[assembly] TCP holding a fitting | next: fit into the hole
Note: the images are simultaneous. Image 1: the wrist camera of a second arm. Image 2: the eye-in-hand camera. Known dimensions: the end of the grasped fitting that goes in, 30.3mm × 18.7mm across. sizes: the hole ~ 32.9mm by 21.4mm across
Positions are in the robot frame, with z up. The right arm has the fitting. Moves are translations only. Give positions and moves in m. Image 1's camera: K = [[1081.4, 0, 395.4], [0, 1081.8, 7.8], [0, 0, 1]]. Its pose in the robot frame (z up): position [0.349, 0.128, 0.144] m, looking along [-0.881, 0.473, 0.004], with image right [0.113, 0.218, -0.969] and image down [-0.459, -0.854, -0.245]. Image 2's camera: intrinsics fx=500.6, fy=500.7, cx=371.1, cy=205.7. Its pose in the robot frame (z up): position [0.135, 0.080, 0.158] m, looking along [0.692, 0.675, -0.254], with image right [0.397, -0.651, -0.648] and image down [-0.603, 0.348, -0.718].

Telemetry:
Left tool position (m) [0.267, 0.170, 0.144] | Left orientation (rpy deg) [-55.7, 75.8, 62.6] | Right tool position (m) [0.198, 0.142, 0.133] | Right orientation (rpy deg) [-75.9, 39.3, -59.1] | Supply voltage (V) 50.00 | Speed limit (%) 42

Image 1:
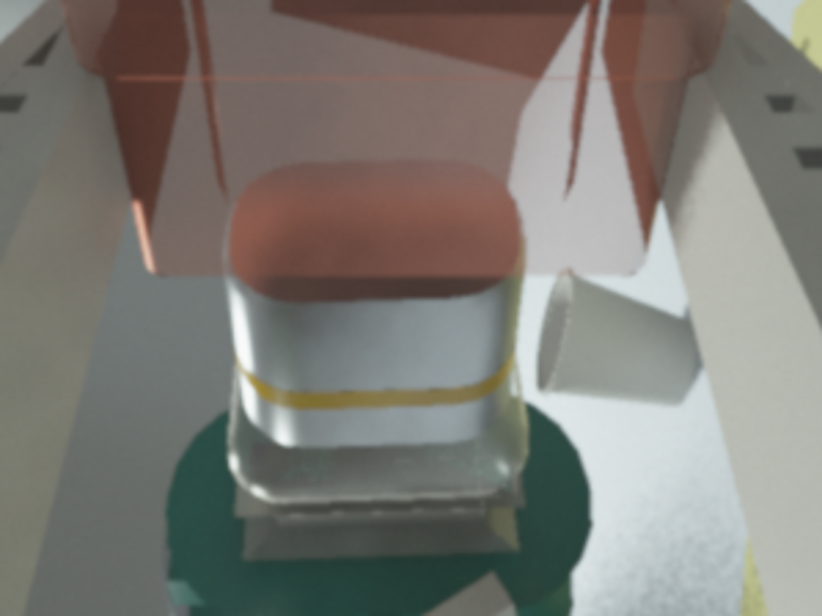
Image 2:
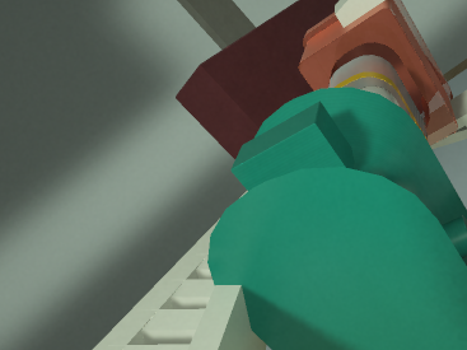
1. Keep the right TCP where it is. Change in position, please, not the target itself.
[0.000, 0.000, 0.000]
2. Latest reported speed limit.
42%
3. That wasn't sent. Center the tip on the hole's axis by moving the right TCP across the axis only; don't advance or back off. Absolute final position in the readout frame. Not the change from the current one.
[0.198, 0.143, 0.131]
